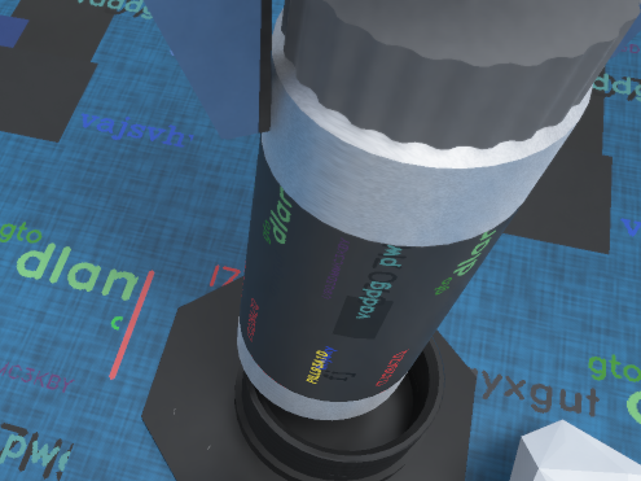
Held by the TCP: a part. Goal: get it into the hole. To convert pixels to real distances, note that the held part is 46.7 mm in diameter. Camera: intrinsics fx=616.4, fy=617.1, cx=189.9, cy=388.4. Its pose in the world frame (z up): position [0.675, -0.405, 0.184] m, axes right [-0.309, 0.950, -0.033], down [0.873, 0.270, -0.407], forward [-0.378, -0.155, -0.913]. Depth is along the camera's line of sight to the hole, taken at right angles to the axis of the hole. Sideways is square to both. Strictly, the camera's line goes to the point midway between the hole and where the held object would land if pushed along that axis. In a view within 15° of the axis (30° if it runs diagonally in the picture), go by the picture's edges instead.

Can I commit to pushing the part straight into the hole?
No. Move the part 8 mm right and 2 mm toward the camera. Then push it straight in.
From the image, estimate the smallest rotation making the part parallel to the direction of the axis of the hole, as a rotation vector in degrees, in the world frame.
[1, 2, 0]
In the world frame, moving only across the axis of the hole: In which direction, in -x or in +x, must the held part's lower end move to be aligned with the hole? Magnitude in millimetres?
3 mm +x
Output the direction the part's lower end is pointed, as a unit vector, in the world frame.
[0.03, -0.02, -1.00]
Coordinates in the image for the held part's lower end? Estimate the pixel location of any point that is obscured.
[320, 345]
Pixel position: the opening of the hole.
[343, 366]
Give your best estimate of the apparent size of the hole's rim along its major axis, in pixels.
176
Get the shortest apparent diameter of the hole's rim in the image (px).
152
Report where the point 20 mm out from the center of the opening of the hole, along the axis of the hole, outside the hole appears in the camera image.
[359, 331]
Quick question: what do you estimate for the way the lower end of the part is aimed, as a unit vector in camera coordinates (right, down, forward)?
[0.01, 0.43, 0.90]
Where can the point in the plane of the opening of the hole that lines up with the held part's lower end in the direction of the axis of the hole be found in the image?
[318, 351]
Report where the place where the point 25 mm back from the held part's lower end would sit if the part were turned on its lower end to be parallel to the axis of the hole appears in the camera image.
[336, 296]
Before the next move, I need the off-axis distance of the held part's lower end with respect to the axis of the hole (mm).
8
